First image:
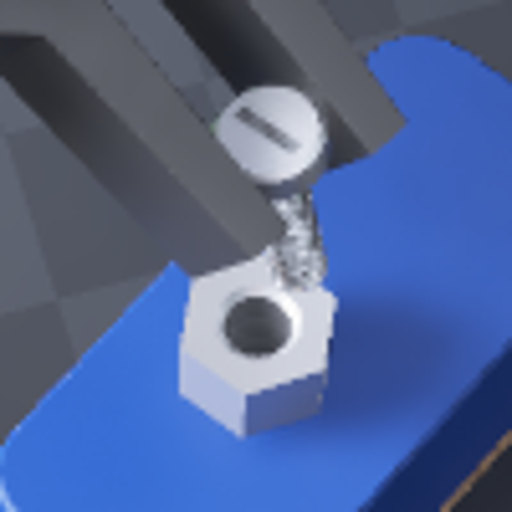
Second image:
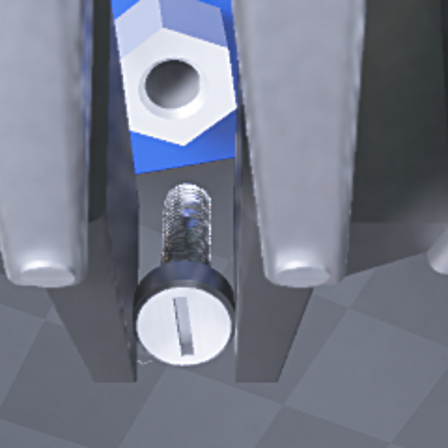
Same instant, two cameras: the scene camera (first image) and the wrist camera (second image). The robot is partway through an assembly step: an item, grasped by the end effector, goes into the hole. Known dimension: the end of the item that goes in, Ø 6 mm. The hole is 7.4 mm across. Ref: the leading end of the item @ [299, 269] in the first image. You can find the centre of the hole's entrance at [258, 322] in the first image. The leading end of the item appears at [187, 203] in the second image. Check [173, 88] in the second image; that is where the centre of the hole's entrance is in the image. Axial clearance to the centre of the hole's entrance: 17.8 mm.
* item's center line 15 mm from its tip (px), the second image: [185, 269]
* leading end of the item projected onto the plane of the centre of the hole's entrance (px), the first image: [292, 351]
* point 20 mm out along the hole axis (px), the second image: [186, 181]

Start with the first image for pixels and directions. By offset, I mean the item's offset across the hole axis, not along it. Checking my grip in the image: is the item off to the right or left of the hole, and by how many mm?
Right, 4 mm

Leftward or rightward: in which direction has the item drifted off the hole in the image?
Rightward

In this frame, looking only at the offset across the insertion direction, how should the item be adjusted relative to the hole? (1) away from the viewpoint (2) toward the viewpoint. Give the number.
1
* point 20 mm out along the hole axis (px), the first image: [265, 229]
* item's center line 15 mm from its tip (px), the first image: [282, 192]
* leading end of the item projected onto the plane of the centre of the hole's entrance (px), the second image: [176, 121]
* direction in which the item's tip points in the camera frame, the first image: [0.12, 0.47, 0.88]

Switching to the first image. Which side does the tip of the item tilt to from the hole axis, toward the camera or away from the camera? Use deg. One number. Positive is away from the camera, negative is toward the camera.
-1

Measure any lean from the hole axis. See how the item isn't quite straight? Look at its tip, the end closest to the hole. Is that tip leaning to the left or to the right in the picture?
Right

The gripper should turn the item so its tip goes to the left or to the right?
So the tip goes to the left.
